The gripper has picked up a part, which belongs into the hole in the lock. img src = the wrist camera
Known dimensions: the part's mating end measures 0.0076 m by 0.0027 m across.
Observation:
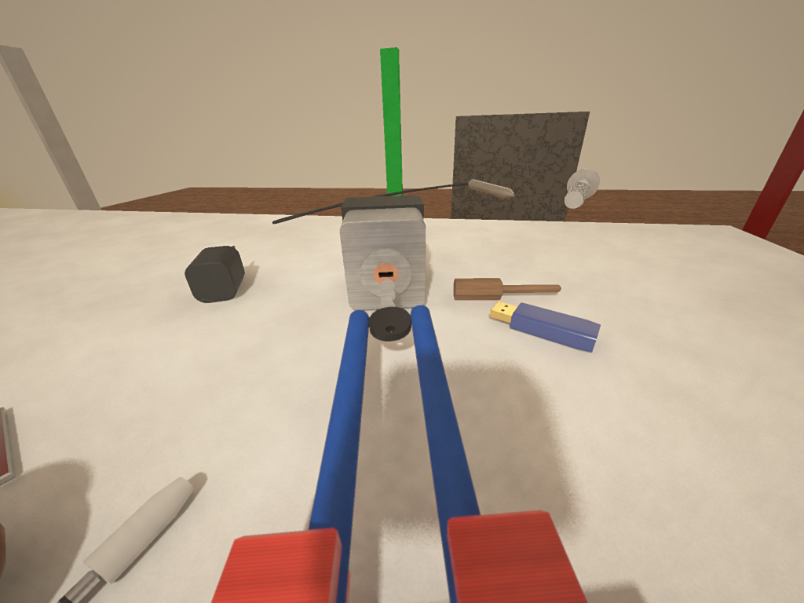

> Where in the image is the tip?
[387, 281]
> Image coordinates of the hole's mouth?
[385, 274]
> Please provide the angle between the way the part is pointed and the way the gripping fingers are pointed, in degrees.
10 deg
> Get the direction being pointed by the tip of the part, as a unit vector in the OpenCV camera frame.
[-0.07, -0.61, 0.79]
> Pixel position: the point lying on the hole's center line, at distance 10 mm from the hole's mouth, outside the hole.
[386, 282]
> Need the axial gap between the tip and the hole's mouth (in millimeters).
11 mm
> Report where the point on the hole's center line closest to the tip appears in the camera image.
[386, 283]
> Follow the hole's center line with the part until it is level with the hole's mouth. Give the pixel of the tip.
[387, 272]
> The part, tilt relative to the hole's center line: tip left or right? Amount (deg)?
Left, 1 deg
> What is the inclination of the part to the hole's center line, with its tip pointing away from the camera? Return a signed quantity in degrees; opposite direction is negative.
-9
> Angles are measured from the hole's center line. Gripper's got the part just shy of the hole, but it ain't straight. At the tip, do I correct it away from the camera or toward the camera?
Away
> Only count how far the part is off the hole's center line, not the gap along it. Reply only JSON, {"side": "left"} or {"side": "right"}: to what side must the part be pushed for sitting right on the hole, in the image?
{"side": "left"}
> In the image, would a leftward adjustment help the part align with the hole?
Yes
